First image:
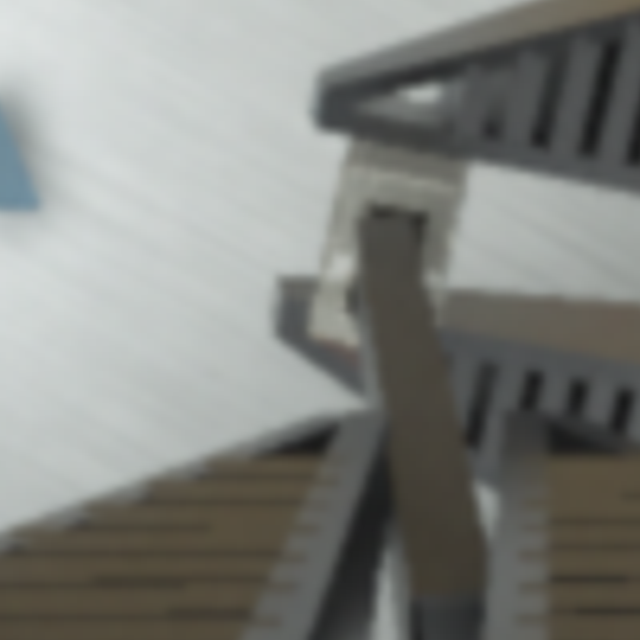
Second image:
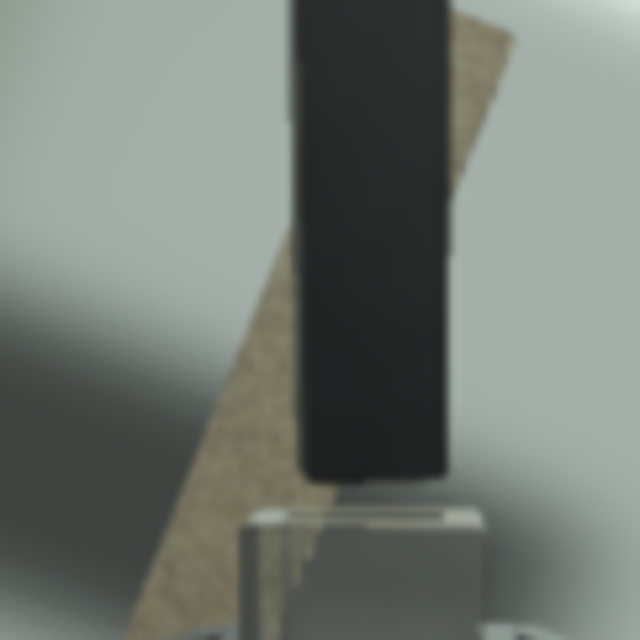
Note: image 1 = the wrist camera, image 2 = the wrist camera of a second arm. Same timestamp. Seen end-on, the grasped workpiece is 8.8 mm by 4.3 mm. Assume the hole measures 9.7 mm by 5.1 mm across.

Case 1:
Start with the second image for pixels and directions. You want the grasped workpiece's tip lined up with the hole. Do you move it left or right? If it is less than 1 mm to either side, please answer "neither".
neither
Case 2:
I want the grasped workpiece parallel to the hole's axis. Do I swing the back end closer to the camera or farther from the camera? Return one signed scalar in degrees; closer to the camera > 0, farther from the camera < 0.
-8
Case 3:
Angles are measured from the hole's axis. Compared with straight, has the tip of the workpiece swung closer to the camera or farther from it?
farther
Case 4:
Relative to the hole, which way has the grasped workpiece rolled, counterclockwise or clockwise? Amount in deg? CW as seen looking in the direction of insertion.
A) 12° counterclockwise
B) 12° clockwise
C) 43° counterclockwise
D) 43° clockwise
A
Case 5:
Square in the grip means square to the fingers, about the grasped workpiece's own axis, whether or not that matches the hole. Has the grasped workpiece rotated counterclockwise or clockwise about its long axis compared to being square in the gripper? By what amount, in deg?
0°
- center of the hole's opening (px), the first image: (385, 265)
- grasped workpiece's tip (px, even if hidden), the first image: (382, 269)
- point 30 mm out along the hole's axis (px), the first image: (346, 411)
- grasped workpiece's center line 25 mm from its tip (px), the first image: (406, 399)
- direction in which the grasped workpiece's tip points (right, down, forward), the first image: [-0.18, -0.29, 0.94]
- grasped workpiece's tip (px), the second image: (372, 477)
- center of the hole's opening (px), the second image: (365, 515)
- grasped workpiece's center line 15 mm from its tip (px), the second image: (370, 229)
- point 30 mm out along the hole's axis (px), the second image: (365, 14)
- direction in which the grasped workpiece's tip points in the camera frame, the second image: [-0.02, 0.97, 0.23]
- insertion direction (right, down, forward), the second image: [-0.01, 1.00, 0.09]
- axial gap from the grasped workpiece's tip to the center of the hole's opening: 2 mm
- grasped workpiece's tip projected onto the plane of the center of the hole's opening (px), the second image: (372, 515)
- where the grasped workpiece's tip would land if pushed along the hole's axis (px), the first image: (385, 260)
